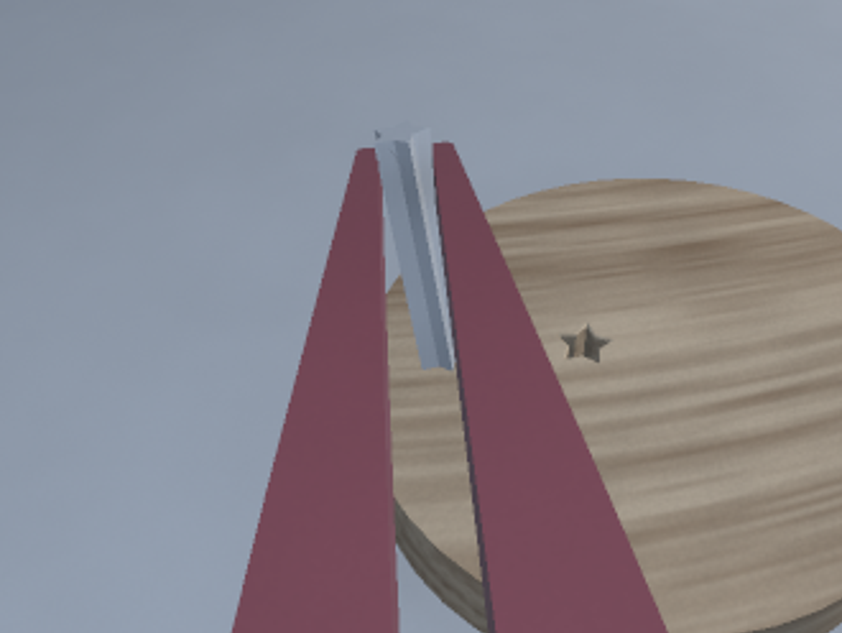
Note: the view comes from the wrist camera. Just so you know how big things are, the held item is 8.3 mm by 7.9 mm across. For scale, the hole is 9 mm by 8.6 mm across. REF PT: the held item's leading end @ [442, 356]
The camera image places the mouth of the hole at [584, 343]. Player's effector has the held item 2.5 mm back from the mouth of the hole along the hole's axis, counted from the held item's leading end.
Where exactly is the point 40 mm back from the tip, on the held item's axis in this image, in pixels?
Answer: [400, 139]
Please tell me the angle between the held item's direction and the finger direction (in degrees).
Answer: 98 degrees
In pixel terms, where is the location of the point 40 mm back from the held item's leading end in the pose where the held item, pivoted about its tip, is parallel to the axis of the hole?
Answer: [431, 154]
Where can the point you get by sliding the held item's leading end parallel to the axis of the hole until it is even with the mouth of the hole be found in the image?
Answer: [443, 366]
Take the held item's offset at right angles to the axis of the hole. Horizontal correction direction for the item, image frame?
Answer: right
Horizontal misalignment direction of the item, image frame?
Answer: left
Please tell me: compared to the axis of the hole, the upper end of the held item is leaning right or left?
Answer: left
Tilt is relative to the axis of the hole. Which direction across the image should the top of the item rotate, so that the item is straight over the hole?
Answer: Right
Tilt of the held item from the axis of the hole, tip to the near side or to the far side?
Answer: near side
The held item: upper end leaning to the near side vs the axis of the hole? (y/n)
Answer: no
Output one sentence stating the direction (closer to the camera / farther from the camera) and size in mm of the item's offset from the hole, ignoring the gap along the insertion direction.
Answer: The item is 5.9 mm closer to the camera.
